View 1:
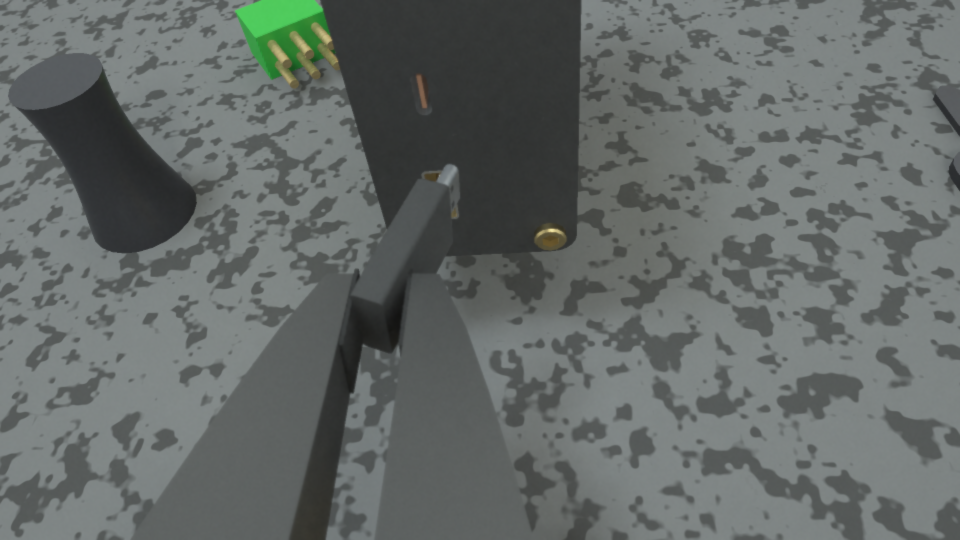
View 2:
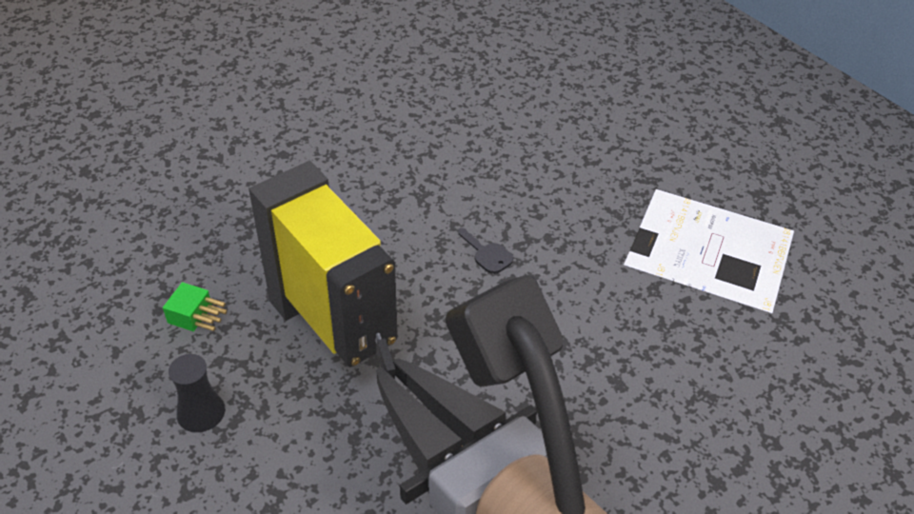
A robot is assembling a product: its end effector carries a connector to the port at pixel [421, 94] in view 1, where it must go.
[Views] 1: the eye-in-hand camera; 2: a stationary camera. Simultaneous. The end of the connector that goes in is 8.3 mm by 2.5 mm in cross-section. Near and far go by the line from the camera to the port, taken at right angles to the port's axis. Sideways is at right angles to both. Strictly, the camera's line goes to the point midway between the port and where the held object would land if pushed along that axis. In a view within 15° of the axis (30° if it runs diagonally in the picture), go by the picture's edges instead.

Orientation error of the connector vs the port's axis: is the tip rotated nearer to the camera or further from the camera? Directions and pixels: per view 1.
nearer
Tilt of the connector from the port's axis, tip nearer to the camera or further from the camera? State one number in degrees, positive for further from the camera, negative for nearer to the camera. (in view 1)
-3
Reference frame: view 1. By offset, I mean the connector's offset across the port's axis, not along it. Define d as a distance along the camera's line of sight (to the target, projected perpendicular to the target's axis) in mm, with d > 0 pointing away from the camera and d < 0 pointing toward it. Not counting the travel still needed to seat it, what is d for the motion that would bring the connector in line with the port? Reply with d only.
-9.0
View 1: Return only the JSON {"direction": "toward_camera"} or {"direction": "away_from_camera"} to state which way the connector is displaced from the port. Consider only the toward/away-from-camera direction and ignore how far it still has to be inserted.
{"direction": "away_from_camera"}
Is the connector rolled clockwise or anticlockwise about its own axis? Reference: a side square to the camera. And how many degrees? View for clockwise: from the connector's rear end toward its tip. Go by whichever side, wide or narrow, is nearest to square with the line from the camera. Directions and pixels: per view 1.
anticlockwise, 23 degrees
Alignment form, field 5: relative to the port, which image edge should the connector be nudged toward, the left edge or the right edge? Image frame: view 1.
Left edge
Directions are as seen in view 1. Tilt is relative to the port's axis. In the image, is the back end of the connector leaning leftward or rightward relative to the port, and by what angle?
Leftward, 19°
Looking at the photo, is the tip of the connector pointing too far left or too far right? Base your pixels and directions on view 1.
It's pointing too far right.
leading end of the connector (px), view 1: [453, 181]
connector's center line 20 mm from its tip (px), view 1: [404, 268]
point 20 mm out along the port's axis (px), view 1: [412, 177]
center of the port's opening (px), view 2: [361, 319]
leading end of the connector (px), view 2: [377, 337]
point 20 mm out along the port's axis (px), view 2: [379, 340]
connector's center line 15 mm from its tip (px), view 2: [383, 355]
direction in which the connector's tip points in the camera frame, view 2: [-0.31, -0.68, 0.66]
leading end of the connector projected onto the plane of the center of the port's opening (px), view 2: [367, 326]
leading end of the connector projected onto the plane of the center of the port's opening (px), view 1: [455, 139]
